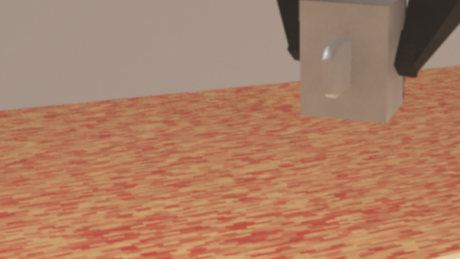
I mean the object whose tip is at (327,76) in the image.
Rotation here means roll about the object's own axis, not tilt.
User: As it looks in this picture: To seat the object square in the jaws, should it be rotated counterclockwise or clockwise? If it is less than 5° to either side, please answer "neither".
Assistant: neither
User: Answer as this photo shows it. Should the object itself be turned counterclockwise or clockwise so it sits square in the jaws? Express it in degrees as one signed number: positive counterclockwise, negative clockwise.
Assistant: -3.1
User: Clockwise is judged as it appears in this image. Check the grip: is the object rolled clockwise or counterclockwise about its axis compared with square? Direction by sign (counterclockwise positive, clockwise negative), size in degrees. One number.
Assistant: 3.1
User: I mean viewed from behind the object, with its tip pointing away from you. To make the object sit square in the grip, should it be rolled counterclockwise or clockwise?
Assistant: Counterclockwise
